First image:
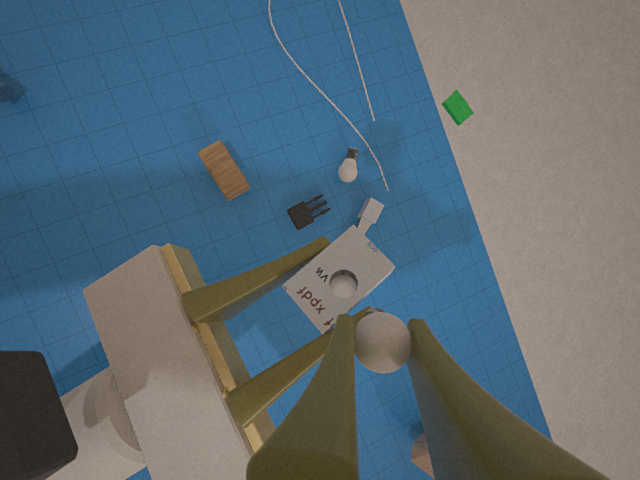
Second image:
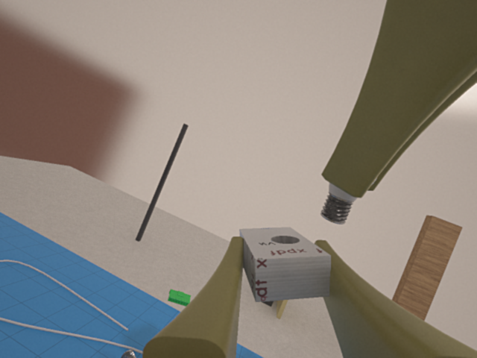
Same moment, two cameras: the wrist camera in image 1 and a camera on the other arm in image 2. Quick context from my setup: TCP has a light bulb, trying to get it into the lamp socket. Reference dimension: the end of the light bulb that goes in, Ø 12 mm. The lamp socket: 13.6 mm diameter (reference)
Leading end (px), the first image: (375, 321)
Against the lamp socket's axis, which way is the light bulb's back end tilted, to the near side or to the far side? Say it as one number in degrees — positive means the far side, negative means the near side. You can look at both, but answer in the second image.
-10
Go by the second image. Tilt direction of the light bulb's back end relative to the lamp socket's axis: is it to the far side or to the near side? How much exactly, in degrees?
Near side, 10°
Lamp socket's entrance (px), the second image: (285, 239)
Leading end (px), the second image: (332, 218)
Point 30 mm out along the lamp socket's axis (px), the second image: (285, 175)
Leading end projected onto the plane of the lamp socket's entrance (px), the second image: (332, 238)
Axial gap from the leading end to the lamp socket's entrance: 10 mm
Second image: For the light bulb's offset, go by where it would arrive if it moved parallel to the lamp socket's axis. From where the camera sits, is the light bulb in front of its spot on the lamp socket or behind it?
behind
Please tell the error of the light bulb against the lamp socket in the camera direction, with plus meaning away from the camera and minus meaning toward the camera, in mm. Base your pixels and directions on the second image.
+7 mm
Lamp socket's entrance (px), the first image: (343, 283)
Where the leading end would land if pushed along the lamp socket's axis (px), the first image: (373, 322)
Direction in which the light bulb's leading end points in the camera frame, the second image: [-0.25, 0.93, 0.28]
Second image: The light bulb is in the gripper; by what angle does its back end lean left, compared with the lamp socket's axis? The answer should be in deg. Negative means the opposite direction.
-19
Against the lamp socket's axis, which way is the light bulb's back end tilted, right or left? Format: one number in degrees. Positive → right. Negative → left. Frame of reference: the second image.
+19
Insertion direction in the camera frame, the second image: [0.01, 1.00, 0.04]
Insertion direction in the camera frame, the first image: [0.04, 0.32, 0.95]
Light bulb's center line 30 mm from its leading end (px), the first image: (382, 347)
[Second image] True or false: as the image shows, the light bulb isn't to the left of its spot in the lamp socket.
True
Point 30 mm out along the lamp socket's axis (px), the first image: (346, 268)
